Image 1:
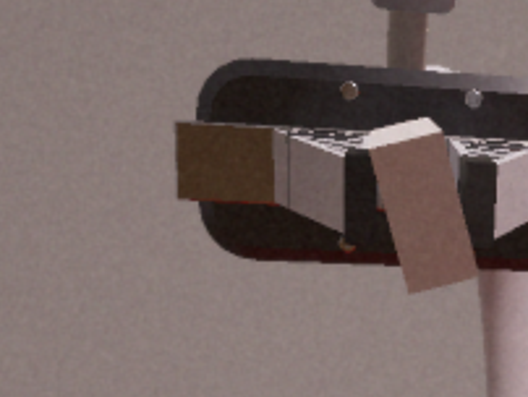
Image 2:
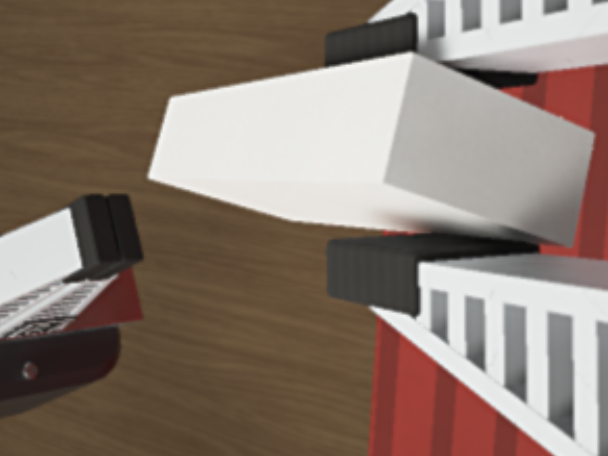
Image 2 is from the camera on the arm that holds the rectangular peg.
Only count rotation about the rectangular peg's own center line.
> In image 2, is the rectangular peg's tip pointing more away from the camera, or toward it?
away

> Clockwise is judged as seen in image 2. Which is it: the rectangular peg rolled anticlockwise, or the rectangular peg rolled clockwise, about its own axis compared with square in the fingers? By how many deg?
clockwise, 17°
